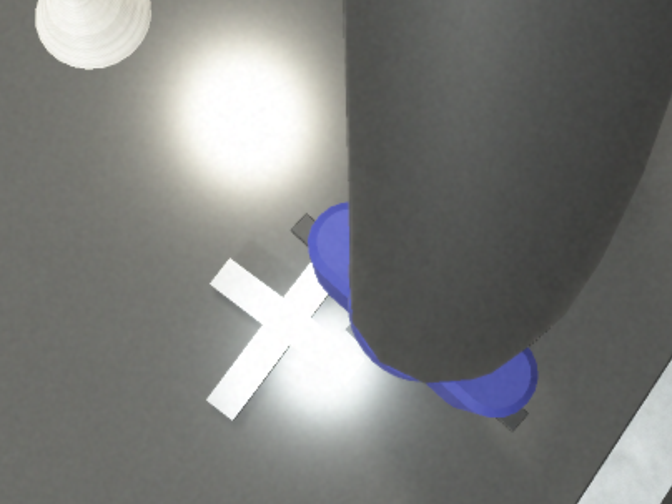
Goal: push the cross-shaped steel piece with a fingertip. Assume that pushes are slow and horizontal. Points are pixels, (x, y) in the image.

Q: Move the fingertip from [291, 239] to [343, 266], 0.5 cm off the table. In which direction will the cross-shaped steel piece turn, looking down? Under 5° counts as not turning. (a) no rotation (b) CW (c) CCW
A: b

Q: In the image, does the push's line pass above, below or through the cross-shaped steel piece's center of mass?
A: Above it

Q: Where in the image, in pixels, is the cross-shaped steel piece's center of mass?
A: [287, 321]

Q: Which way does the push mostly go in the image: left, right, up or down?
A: right
